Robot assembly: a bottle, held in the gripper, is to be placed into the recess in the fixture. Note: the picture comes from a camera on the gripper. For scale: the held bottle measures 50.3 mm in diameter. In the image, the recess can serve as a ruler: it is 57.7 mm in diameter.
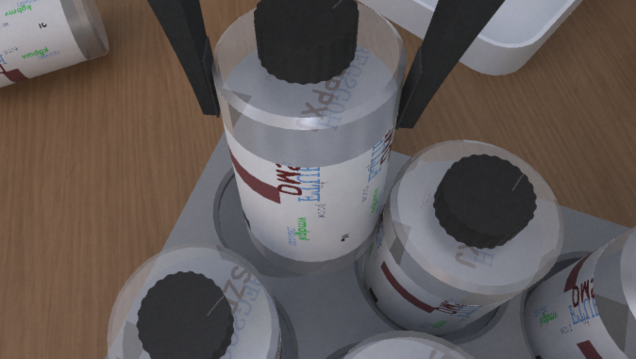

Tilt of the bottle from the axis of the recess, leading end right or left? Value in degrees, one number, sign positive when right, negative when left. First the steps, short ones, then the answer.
Leading end at [310, 215]
50 mm back along its center line: [308, 136]
If it were straight, that would be at [313, 156]
The difference has a component of 4.9 px left
At about 3.26 px/mm, that's 4.9 / 3.26 = 1.5 mm
Its tail end leans asin(1.5 / 50) = 2° that way, so its leading end points right
Answer: +2

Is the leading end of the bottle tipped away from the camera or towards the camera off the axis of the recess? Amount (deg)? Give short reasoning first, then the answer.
Leading end at [310, 215]
50 mm back along its center line: [308, 136]
If it were straight, that would be at [313, 156]
The difference has a component of 20.7 px away from the camera
At about 2.84 px/mm, that's 20.7 / 2.84 = 7.3 mm
Its tail end leans asin(7.3 / 50) = 8° that way, so its leading end points towards the camera
Answer: Towards, 8°

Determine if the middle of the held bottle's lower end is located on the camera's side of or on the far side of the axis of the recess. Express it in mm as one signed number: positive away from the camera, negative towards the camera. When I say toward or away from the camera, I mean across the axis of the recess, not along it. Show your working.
Leading end at [310, 215], recess at [281, 207]
Gap along the axis ≈ 23.2 mm
Pushed straight in, it lands at [309, 234]
Its miss has a component of 26.8 px towards the camera
Scale that way ≈ 2.18 px/mm
Offset = 26.8 / 2.18 = 12.3 mm
Answer: -12.3

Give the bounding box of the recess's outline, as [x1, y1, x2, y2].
[217, 150, 347, 272]

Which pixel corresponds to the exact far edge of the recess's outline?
[282, 150]

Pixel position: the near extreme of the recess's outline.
[281, 272]
